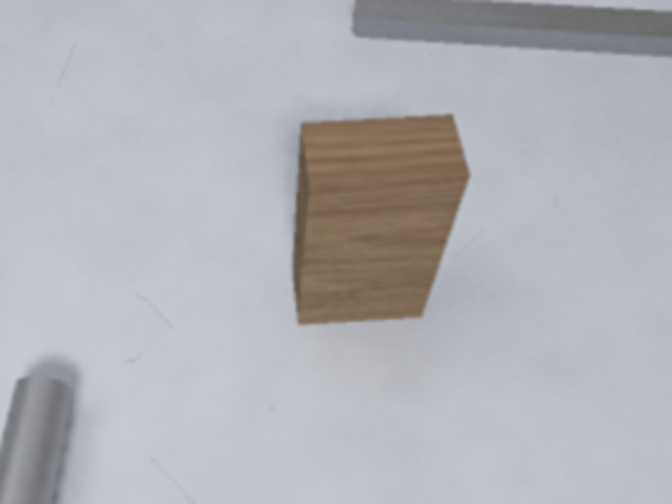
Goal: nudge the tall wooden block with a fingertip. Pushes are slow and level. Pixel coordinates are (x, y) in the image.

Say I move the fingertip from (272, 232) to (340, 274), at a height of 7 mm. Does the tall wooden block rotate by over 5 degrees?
Yes.
